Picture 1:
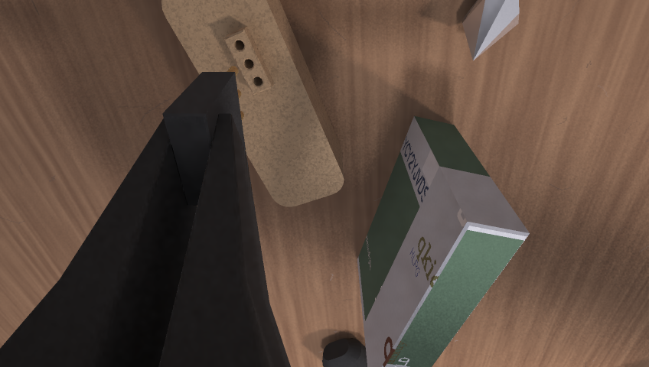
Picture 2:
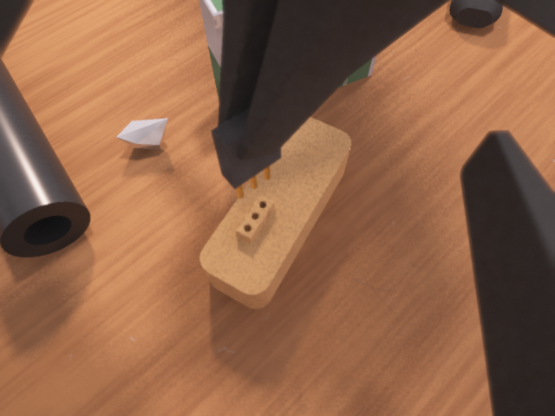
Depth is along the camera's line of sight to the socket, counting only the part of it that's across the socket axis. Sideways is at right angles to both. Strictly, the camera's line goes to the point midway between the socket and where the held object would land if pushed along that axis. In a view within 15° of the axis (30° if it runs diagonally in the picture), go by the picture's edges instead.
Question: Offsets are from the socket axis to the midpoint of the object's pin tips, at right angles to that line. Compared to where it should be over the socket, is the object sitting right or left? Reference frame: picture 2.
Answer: right
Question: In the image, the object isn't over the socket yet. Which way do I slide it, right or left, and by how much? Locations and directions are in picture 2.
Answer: Left, 0.9 mm
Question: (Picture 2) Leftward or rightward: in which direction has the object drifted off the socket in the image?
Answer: Rightward
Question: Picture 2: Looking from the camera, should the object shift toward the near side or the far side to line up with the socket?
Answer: Near side
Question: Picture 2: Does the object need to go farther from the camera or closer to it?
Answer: Closer to the camera, by 1.1 mm.
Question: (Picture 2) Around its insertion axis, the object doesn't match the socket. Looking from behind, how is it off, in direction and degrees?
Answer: Clockwise by 21.6°
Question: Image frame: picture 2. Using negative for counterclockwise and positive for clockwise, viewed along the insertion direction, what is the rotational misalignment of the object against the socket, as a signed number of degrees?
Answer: +21.6°
